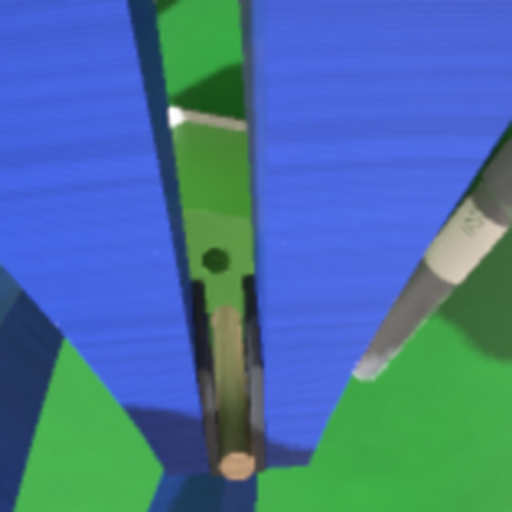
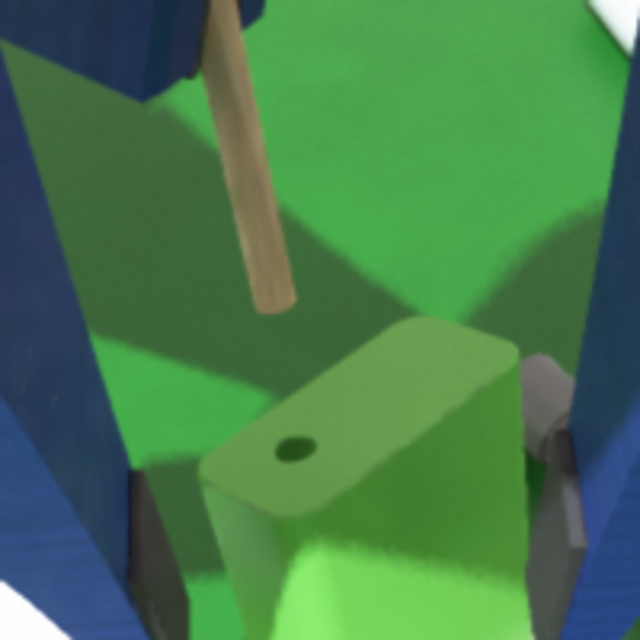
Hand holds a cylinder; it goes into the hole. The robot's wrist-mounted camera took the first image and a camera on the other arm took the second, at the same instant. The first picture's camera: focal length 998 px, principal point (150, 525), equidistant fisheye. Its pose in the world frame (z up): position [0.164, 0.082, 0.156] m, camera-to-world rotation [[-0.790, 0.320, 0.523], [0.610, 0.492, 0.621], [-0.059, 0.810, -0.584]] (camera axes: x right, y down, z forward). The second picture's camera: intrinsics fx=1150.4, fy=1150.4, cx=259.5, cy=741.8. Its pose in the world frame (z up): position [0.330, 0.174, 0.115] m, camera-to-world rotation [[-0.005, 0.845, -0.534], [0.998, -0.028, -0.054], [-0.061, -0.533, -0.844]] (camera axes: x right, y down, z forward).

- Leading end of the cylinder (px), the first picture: (225, 316)
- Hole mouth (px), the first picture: (216, 261)
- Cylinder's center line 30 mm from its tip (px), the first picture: (234, 426)
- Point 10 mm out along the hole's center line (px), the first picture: (218, 288)
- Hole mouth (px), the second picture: (294, 448)
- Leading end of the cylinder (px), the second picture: (275, 303)
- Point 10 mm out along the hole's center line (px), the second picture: (278, 372)
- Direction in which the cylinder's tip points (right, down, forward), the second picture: [0.21, 0.65, 0.73]
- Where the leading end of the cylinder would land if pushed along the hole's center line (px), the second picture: (306, 445)
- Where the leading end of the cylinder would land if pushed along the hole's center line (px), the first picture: (221, 266)
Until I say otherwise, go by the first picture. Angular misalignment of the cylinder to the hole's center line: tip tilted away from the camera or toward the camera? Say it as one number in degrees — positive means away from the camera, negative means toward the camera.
0
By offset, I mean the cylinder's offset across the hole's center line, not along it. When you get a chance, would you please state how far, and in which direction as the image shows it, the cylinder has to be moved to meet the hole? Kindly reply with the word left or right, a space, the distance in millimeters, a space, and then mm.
left 0.8 mm
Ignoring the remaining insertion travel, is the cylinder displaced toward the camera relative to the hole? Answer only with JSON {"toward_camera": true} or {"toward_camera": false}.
{"toward_camera": false}
